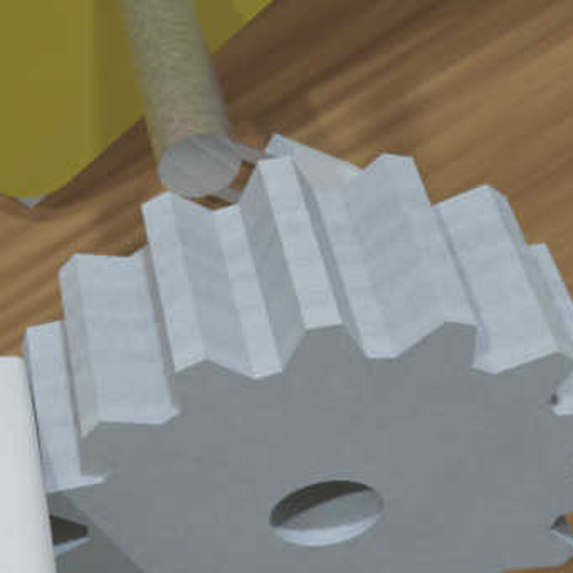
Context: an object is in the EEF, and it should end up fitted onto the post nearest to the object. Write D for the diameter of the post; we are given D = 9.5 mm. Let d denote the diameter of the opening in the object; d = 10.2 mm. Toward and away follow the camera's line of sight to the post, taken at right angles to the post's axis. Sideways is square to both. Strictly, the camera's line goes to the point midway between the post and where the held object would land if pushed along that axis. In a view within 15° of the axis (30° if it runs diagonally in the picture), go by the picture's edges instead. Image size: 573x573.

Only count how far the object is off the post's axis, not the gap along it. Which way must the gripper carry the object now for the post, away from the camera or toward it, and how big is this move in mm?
Away from the camera, 1.2 mm.

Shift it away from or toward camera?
Away

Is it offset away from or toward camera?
Toward

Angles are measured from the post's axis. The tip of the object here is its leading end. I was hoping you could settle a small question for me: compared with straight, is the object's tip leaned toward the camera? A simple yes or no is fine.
Yes

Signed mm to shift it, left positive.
3.1 mm
